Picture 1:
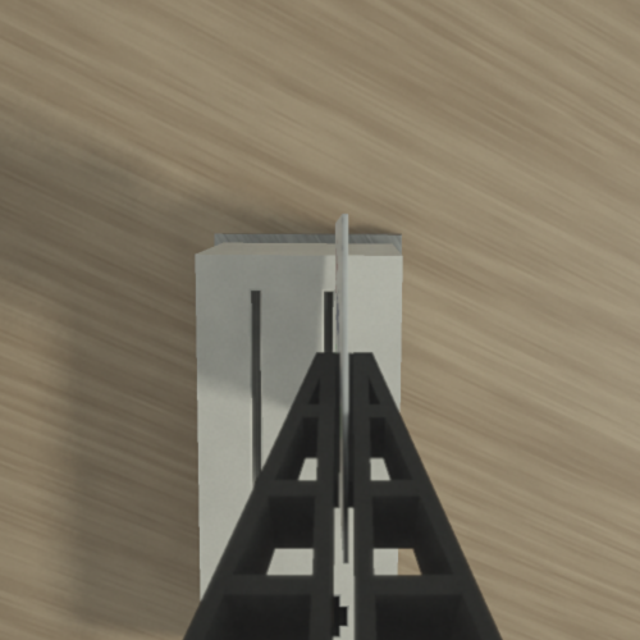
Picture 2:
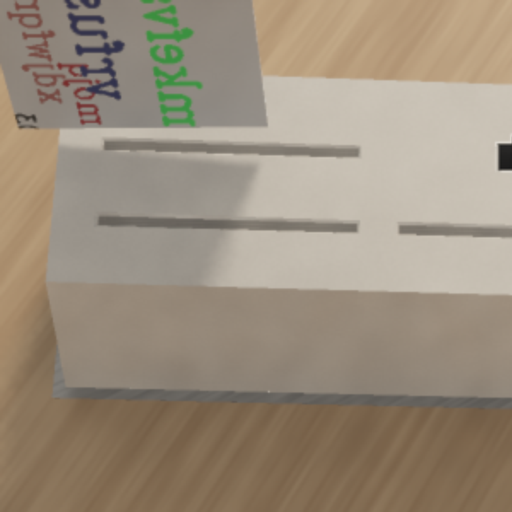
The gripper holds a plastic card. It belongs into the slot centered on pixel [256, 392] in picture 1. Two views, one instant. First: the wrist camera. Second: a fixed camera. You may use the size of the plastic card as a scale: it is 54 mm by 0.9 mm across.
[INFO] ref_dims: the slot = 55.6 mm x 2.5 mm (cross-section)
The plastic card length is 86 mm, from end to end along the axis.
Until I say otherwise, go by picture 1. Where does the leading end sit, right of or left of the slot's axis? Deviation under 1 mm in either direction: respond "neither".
right
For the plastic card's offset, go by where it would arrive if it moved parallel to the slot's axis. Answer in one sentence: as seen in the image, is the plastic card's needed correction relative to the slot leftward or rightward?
Its needed correction is leftward.
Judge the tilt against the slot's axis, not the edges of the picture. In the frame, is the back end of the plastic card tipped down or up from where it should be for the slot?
up
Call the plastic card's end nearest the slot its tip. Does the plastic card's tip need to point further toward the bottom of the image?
No
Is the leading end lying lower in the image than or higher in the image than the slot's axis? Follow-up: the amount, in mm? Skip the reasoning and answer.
18.9 mm higher
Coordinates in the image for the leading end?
(337,325)
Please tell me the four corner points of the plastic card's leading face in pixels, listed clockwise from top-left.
(335,228), (338,228), (339,421), (335,421)
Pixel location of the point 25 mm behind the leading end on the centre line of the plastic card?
(338,338)
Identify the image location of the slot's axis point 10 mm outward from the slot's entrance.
(251,402)
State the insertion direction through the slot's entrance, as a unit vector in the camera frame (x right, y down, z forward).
[0.00, -0.11, 0.99]
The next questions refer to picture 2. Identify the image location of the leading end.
(143,126)
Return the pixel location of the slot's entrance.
(227,223)
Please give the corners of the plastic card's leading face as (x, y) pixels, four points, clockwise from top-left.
(25,126), (261,124), (261,127), (25,129)
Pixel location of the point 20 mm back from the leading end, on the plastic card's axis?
(132,69)
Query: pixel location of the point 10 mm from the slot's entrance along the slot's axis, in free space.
(226,197)
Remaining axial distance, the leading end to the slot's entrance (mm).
3.4 mm
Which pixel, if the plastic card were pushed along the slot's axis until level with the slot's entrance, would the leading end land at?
(144,135)
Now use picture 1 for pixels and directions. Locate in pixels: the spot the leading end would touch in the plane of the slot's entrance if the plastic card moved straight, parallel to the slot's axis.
(337,323)
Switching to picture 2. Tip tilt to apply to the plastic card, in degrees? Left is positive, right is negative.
+3°
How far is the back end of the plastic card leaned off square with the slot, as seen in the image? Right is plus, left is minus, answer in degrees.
-3°
